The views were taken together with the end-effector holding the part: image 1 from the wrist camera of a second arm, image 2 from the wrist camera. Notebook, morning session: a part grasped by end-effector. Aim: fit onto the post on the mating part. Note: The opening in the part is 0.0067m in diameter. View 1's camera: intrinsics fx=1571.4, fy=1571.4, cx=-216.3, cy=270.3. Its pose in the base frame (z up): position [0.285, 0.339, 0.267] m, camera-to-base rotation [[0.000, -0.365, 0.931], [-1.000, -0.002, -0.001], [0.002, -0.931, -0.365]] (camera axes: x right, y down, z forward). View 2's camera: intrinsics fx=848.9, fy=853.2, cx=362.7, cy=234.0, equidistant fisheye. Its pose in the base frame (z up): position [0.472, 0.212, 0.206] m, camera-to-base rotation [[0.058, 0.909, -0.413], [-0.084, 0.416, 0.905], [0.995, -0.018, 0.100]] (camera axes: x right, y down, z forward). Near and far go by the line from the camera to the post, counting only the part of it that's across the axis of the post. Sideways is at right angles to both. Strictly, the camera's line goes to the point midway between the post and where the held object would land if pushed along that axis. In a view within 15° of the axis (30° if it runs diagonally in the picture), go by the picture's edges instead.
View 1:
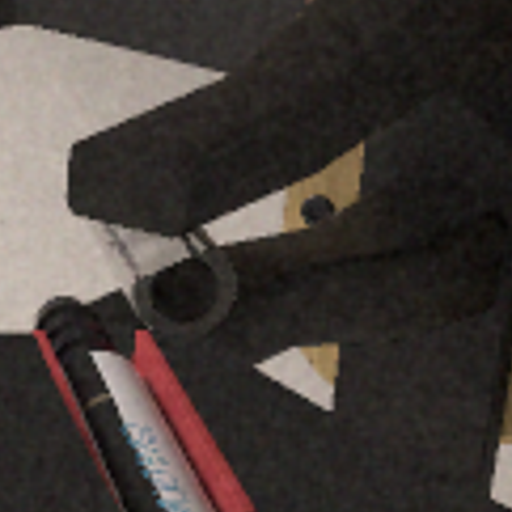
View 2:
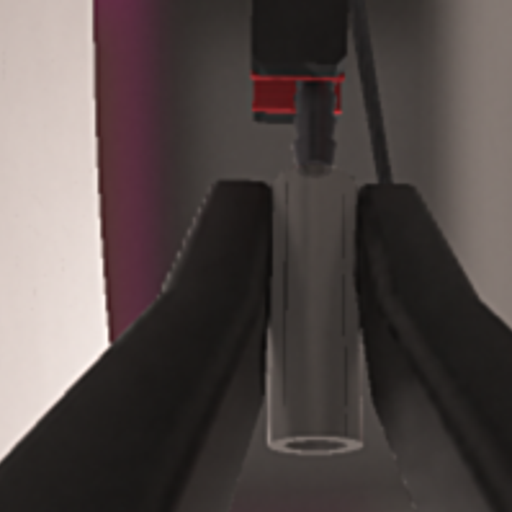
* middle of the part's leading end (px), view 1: (184, 290)
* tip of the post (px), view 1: (62, 321)
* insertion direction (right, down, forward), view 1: [0.00, 0.33, -0.94]
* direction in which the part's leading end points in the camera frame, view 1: [0.00, 0.33, -0.94]
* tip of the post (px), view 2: (314, 169)
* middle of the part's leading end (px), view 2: (314, 184)
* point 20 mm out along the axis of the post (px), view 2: (313, 307)
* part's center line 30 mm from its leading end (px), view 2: (315, 437)
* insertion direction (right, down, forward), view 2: [-0.02, -0.91, 0.42]
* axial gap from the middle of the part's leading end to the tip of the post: 9 mm
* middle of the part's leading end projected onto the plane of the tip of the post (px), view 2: (315, 117)
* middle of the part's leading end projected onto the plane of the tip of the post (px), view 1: (209, 325)
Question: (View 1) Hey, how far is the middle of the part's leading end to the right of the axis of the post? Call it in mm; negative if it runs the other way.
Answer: 11
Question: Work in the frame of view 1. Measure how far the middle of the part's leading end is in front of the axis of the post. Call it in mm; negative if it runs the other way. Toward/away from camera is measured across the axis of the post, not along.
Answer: -7
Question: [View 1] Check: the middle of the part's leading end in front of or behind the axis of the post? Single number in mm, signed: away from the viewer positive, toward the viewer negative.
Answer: 7
